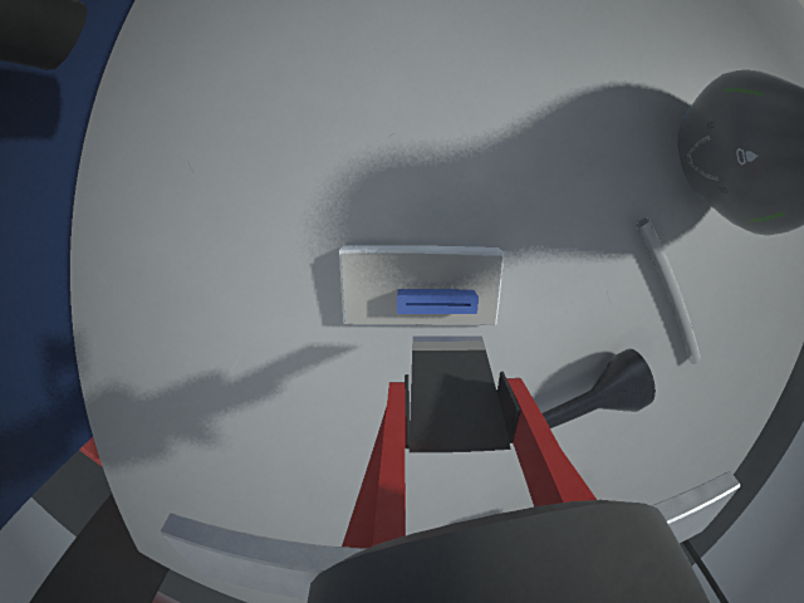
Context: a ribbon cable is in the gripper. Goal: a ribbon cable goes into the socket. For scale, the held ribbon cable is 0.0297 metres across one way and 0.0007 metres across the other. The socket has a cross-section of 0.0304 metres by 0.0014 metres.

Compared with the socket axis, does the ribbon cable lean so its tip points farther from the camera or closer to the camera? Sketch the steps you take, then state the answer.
Tip at (447, 336)
50 mm back along its center line: (458, 427)
If it were straight, that would be at (466, 413)
The difference has a component of 12.8 px farther from the camera
At about 2.4 px/mm, that's 12.8 / 2.4 = 5.3 mm
Its tail end leans asin(5.3 / 50) = 6° that way, so its tip points closer to the camera
Final answer: Closer
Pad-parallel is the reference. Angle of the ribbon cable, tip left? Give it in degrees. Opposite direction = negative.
-2
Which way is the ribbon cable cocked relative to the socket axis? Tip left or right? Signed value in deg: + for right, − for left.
4
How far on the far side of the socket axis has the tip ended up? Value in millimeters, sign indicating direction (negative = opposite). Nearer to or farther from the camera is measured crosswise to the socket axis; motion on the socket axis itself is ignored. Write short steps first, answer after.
Tip at (447, 336), socket at (438, 304)
Gap along the axis ≈ 18.1 mm
Pushed straight in, it lands at (443, 319)
Its miss has a component of 15.2 px farther from the camera
Scale that way ≈ 1.95 px/mm
Offset = 15.2 / 1.95 = 7.8 mm
Final answer: 7.8
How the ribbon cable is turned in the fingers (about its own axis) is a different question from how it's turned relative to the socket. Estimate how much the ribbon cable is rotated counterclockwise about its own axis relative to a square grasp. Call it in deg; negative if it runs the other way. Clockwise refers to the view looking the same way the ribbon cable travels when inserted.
1
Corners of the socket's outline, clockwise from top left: (405, 303), (470, 303), (470, 306), (405, 306)
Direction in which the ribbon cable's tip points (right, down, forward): [0.04, -0.47, 0.88]
